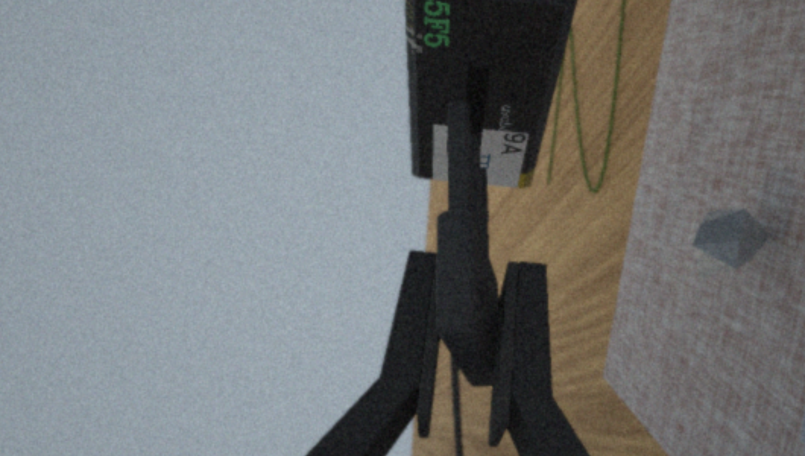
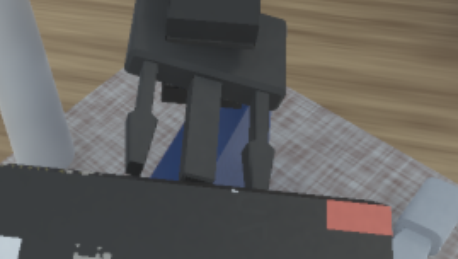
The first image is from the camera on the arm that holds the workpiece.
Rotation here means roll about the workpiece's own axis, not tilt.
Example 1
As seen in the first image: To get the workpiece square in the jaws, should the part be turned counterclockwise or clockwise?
clockwise
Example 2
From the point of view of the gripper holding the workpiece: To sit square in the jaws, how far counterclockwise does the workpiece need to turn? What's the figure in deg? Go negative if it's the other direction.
-13
